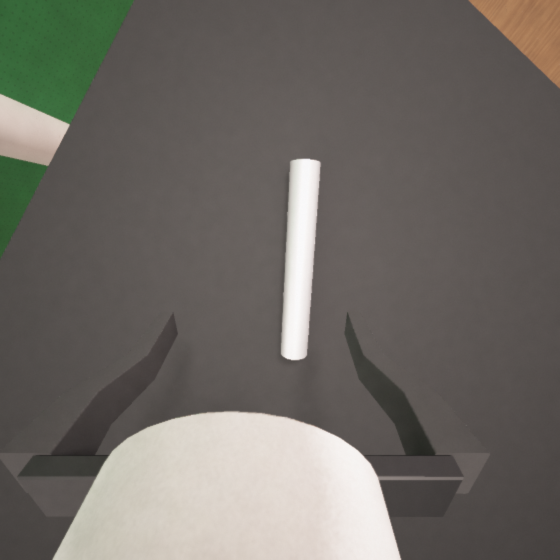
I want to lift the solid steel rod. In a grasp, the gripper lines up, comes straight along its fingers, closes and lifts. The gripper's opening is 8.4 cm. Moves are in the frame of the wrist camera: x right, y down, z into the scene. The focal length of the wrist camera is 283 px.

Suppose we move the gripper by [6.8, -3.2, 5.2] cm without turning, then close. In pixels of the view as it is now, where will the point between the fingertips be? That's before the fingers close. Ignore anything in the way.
[366, 263]

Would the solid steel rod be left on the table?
Yes.

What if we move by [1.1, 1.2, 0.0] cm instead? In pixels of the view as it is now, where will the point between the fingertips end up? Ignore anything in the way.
[283, 347]

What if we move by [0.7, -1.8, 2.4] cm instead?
[276, 286]

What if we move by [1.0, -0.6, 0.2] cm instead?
[280, 309]

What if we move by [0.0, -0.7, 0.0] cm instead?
[260, 309]

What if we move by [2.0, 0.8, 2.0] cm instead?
[298, 332]
